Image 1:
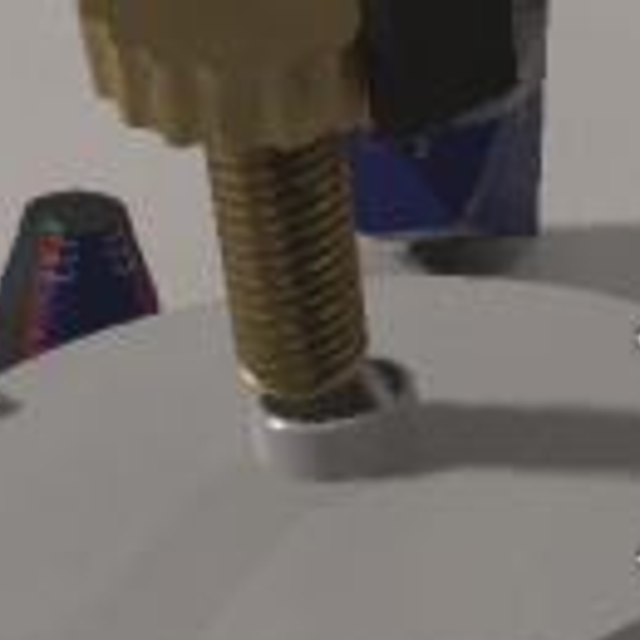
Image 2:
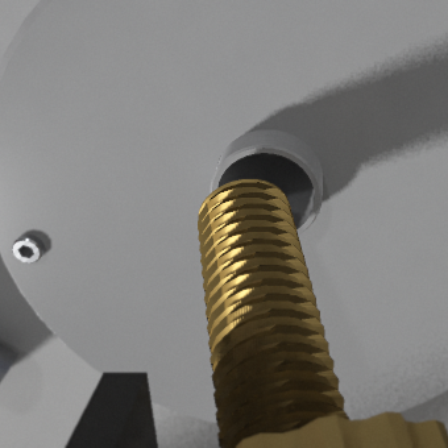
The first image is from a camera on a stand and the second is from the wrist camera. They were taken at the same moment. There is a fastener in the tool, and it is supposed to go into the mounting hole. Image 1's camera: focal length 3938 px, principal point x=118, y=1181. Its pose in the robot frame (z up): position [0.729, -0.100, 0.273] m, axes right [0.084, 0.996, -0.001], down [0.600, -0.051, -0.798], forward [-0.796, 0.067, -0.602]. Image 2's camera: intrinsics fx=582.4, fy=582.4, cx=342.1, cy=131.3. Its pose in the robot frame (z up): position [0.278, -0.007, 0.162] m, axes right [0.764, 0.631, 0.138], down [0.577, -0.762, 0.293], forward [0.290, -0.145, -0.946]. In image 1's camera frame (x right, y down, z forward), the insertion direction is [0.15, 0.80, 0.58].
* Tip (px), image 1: x=303, y=356
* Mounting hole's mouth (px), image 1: x=332, y=389
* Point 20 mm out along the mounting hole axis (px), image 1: x=311, y=231
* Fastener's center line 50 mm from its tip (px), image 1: x=258, y=17
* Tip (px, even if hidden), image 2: x=244, y=212
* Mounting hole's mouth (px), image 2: x=266, y=197
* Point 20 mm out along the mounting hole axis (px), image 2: x=252, y=265
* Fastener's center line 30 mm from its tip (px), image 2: x=273, y=368
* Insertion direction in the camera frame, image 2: [-0.02, -0.39, 0.92]
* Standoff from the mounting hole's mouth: 3.9 mm
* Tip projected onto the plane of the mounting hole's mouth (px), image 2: x=247, y=200
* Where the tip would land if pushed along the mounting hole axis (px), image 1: x=307, y=386
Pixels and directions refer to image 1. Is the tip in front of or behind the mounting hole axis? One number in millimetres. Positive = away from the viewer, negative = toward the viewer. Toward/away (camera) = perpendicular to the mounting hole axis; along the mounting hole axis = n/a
1.9
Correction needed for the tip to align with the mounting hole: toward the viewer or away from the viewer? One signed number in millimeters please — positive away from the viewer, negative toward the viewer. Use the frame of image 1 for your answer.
-1.9
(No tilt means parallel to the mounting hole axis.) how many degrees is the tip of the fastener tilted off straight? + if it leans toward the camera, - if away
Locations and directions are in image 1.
-19°
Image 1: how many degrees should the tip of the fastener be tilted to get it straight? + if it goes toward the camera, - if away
+19°
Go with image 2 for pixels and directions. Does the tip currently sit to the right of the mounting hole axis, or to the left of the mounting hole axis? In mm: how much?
Left, 3.1 mm
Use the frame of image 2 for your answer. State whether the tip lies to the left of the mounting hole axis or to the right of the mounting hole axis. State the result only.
Left
